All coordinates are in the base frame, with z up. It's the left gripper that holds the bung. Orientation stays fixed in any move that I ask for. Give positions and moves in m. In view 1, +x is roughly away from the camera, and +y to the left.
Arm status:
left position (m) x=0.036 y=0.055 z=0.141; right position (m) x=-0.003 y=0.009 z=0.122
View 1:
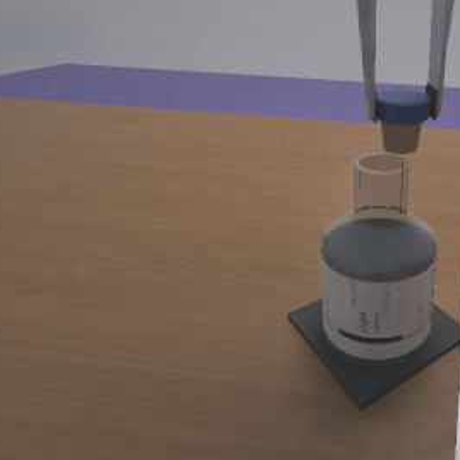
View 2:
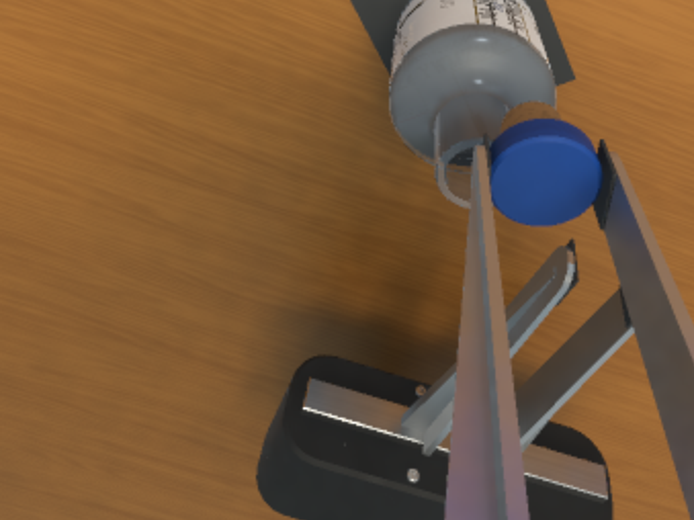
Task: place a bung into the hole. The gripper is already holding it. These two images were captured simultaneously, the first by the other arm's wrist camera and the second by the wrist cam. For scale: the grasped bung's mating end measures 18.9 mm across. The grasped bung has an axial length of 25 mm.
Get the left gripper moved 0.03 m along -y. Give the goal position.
x=0.036 y=0.025 z=0.141
